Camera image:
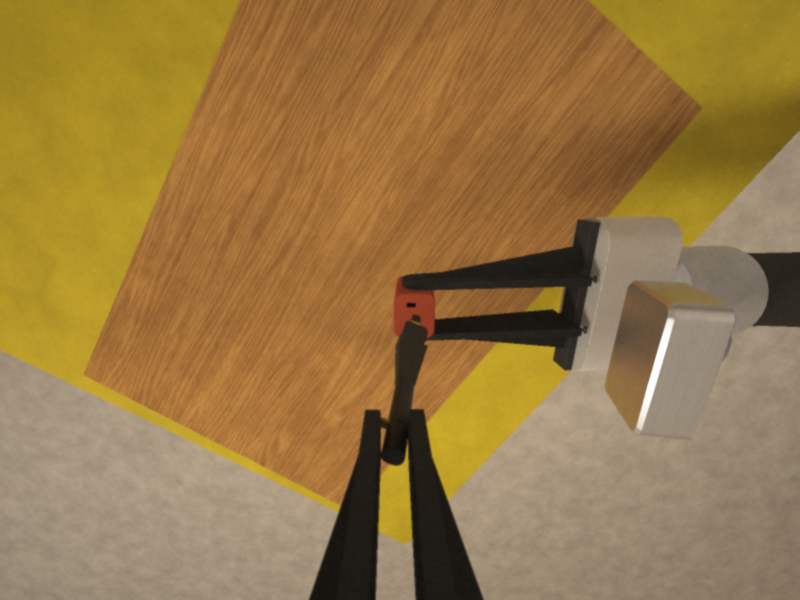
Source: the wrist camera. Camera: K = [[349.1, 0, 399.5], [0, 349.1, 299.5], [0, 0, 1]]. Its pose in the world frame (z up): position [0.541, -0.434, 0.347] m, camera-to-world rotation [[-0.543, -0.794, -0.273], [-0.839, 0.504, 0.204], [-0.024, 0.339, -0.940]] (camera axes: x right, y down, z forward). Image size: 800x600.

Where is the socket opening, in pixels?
[411, 305]

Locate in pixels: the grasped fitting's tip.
[416, 315]

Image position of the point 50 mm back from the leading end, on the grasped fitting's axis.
[408, 366]

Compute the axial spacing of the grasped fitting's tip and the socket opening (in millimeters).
10.2 mm

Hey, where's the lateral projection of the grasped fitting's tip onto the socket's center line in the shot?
[411, 311]

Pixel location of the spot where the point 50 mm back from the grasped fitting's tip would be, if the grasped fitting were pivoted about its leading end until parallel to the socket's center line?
[418, 362]

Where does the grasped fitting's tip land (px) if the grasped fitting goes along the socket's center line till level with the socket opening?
[416, 309]

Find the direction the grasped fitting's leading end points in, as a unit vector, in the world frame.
[-0.02, -0.09, -1.00]

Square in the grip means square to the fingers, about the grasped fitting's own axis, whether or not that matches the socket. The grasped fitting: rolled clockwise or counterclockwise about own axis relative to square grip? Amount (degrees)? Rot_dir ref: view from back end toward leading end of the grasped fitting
Can't tell exactly from this view: probably between 44° clockwise and 14° clockwise. I'd look again from closer, or from another side.

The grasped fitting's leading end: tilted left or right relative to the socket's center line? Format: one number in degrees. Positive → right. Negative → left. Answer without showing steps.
5

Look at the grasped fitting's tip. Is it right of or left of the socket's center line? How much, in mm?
Right, 2.9 mm

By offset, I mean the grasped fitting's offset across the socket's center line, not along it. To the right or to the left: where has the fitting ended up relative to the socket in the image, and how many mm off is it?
To the right, 2.9 mm

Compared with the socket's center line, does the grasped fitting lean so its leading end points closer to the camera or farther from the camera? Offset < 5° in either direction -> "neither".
neither

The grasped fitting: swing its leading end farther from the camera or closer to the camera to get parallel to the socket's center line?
Farther

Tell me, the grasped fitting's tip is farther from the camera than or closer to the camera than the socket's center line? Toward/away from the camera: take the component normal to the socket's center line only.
Farther

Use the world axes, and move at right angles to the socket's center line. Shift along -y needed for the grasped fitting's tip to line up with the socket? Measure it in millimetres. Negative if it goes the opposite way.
-1.2

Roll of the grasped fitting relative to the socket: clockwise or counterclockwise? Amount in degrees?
Can't tell exactly from this view: probably between 29° clockwise and 0°. I'd look again from closer, or from another side.

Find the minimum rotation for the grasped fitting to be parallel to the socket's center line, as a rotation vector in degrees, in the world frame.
[5, -1, 0]
